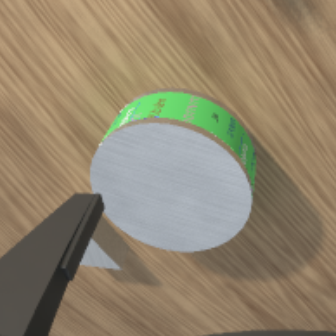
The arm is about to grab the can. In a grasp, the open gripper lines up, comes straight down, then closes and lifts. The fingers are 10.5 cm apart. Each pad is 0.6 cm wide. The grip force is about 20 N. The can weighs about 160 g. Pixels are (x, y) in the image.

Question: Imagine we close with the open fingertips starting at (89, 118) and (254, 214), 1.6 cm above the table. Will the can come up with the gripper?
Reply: Yes
